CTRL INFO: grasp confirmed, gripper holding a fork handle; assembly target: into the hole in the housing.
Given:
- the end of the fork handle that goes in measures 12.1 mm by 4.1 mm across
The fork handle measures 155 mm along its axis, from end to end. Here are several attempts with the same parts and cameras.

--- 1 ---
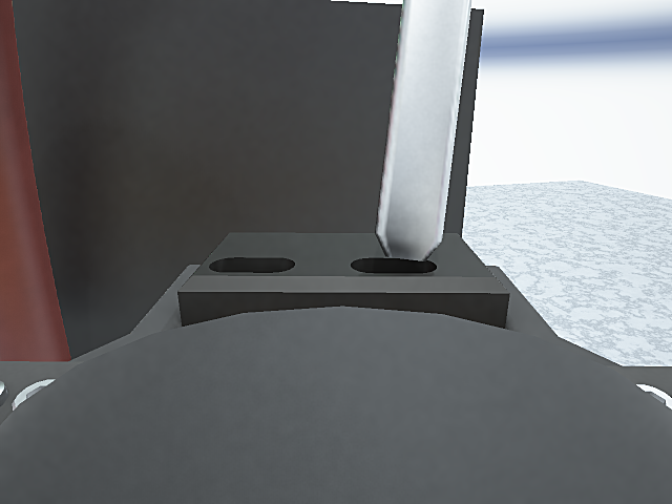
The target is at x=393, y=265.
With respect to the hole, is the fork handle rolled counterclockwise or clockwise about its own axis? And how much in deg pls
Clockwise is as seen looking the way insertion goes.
Clockwise, 1°
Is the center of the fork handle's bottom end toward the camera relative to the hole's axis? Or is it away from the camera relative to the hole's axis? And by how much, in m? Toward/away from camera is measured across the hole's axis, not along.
Toward, 0.0009 m
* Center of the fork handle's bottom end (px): x=405, y=259
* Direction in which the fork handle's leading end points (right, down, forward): [-0.12, 0.99, 0.03]

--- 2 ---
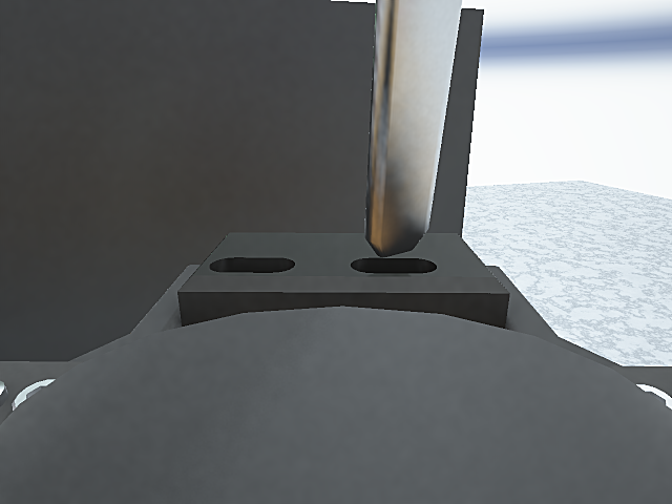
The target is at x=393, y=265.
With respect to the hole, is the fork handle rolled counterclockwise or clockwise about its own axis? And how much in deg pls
Counterclockwise, 24°
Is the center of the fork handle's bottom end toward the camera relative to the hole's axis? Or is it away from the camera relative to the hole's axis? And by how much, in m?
Toward, 0.0018 m
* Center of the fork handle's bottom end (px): x=395, y=250
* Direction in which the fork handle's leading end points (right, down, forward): [0.00, 0.82, 0.57]

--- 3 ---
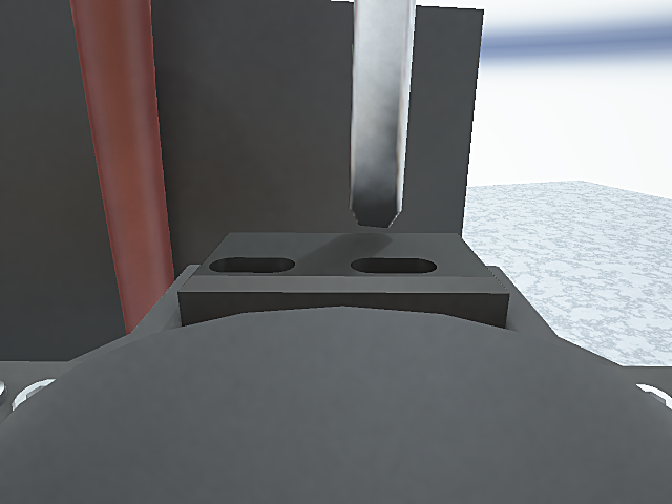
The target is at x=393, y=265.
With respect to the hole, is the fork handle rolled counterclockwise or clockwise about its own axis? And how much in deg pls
Clockwise, 15°
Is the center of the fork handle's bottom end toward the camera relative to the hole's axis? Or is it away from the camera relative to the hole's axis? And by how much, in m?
Away, 0.0204 m
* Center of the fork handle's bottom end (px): x=373, y=225
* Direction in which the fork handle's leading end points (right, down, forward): [-0.02, 0.94, 0.34]

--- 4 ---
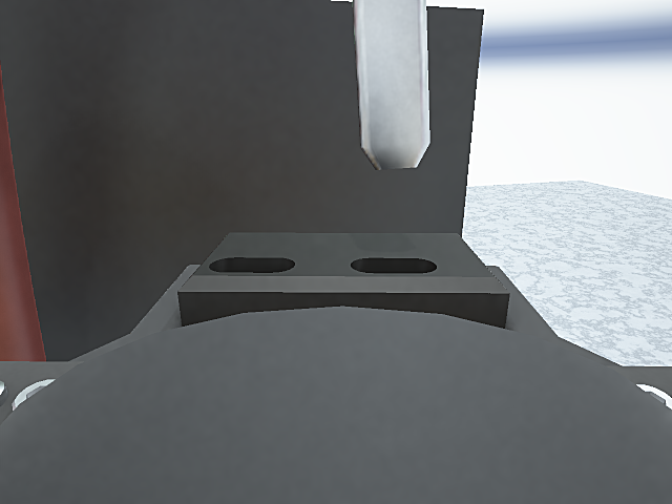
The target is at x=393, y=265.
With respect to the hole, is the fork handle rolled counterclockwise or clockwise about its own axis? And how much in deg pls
Clockwise, 1°
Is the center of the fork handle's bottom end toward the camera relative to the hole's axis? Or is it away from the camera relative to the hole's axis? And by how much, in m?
Away, 0.0026 m
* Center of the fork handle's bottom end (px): x=396, y=168
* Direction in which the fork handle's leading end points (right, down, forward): [0.07, 0.98, 0.19]

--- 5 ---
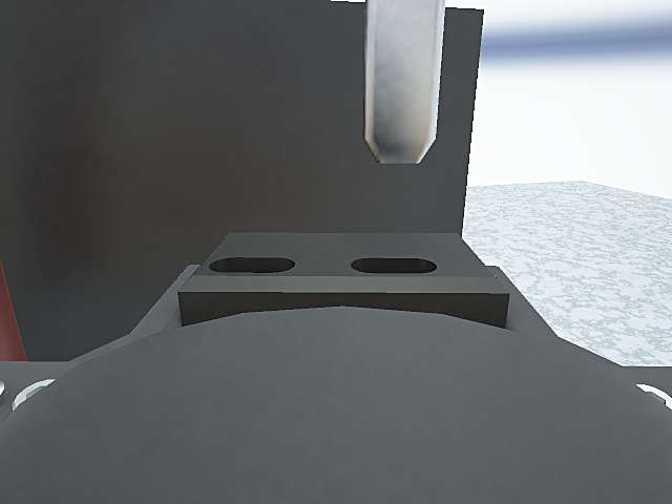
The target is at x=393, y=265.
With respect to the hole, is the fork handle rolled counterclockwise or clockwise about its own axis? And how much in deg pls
0°
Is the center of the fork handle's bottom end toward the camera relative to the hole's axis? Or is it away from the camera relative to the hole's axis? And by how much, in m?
0.0000 m
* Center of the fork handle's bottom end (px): x=398, y=162
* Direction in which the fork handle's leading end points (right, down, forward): [0.00, 0.94, 0.33]

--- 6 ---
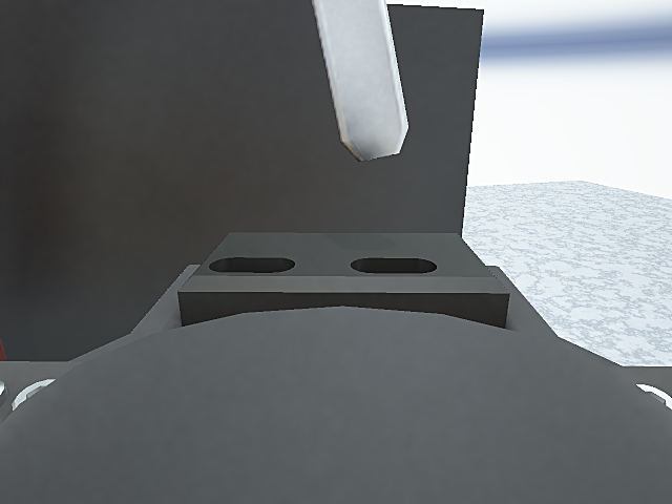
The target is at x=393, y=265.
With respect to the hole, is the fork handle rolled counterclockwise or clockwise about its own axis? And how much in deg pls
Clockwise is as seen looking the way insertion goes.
Counterclockwise, 1°
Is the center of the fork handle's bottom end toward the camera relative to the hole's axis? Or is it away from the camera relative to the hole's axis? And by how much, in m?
Away, 0.0026 m
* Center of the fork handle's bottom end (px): x=378, y=157
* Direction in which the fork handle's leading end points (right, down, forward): [0.21, 0.96, 0.16]

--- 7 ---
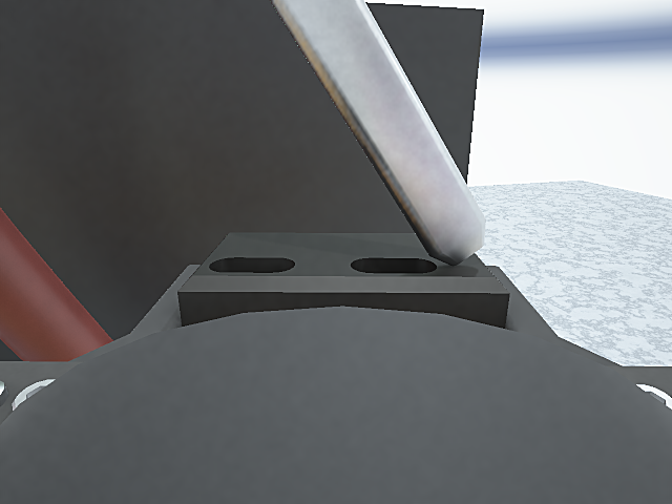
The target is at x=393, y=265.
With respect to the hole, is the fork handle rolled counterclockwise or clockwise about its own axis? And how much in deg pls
Counterclockwise, 13°
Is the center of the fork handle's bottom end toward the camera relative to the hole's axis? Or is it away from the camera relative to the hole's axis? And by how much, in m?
Away, 0.0032 m
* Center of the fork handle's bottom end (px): x=467, y=254
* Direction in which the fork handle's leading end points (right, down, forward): [0.55, 0.78, 0.30]

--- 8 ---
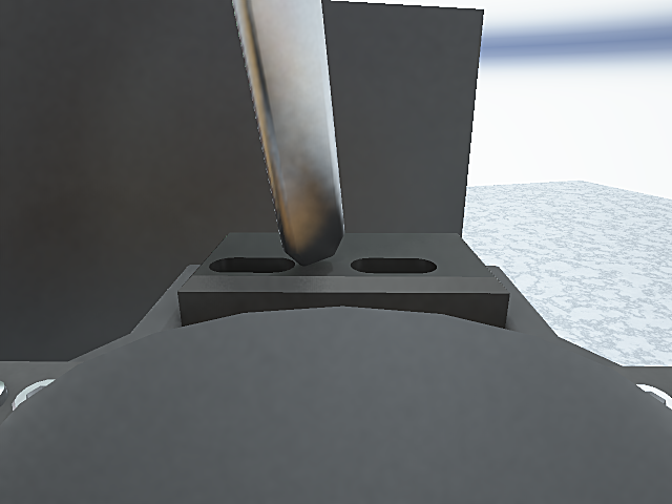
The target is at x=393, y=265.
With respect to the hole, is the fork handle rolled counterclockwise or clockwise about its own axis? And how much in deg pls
Counterclockwise, 27°
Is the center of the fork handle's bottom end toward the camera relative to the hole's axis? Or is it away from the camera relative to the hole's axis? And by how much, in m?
Away, 0.0008 m
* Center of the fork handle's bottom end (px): x=316, y=257
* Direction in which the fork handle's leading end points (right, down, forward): [0.10, 0.82, 0.56]
